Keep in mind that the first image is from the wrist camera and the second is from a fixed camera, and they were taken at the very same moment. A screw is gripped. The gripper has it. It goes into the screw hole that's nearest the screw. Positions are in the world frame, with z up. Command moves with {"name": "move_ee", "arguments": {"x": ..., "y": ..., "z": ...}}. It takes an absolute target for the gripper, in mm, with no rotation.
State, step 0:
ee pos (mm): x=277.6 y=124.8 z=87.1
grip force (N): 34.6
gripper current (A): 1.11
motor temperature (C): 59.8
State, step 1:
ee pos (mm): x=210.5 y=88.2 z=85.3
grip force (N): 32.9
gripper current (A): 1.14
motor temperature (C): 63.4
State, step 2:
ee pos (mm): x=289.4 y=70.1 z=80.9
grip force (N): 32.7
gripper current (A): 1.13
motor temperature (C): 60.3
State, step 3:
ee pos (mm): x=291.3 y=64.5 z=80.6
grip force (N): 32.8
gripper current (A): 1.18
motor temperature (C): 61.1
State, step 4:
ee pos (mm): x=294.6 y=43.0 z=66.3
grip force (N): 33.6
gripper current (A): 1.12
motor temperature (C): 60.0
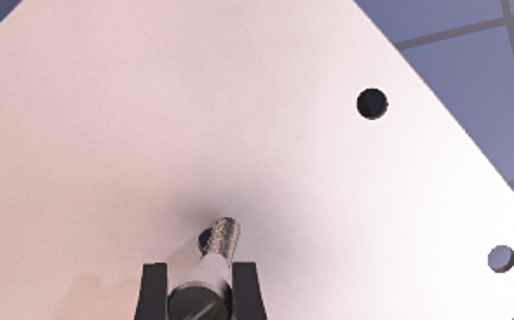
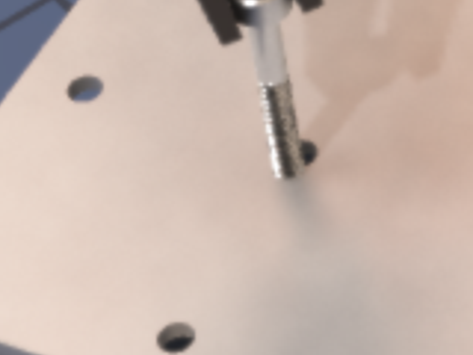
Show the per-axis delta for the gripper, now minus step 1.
x=84.1 y=-45.2 z=-19.0
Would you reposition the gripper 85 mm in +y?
{"name": "move_ee", "arguments": {"x": 294.6, "y": 128.0, "z": 66.3}}
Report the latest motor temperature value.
60.0 C
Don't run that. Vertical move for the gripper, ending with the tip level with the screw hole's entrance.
{"name": "move_ee", "arguments": {"x": 294.6, "y": 43.0, "z": 65.9}}
